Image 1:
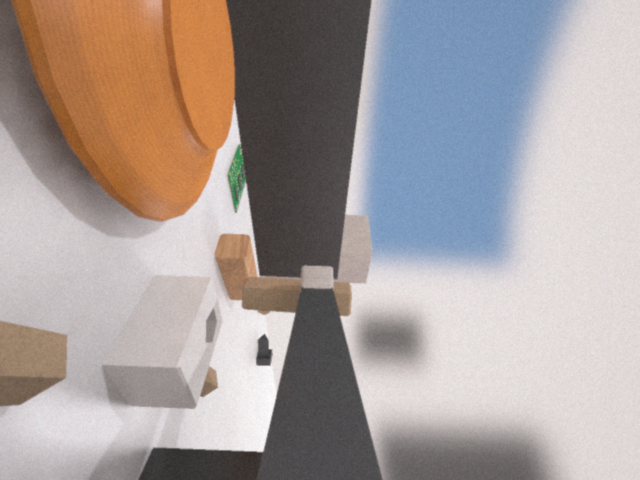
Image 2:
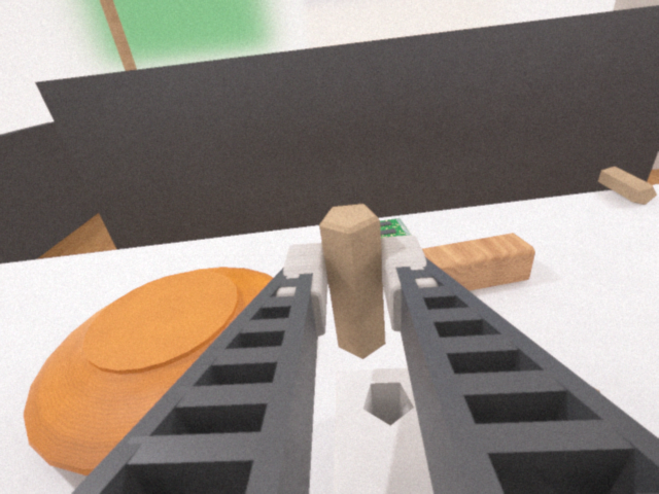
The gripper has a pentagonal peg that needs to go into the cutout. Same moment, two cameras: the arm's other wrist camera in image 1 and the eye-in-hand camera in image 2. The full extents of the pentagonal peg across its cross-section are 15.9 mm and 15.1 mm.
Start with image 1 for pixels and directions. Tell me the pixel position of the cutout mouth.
(211, 326)
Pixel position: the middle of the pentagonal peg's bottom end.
(245, 294)
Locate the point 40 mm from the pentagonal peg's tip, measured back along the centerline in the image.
(332, 300)
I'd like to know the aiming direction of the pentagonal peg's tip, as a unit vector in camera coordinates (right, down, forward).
[-1.00, -0.06, 0.03]
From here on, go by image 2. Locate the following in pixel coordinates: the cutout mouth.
(387, 400)
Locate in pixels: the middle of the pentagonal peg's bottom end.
(361, 341)
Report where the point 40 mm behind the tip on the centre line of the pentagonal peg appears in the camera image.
(351, 242)
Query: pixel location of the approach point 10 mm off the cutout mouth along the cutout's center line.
(386, 380)
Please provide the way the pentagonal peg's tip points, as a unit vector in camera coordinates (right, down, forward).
[0.12, 0.84, 0.53]
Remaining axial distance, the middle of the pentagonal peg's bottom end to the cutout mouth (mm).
13.1 mm
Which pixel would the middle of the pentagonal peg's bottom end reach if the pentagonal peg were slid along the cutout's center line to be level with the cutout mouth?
(363, 368)
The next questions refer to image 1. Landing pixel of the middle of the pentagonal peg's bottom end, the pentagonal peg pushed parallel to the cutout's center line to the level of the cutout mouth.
(216, 293)
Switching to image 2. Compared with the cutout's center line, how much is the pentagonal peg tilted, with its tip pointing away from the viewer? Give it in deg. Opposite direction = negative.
2
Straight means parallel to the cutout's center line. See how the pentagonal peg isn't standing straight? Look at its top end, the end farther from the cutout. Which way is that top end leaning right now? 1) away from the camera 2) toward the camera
2
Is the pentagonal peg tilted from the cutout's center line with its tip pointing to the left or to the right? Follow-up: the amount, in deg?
Right, 1°
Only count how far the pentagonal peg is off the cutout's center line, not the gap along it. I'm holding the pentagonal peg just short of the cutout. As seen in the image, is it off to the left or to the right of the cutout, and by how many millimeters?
To the left, 7.3 mm
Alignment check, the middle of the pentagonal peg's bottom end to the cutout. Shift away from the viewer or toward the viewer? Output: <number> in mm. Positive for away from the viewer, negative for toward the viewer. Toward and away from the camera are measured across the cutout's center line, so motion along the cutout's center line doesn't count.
-13.1
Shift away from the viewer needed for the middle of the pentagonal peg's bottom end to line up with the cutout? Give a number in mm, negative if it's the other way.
-13.1
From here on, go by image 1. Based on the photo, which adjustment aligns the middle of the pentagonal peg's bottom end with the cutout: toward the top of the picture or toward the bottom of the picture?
Down
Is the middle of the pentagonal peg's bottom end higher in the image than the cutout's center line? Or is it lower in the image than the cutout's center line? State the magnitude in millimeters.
Higher, 14.8 mm
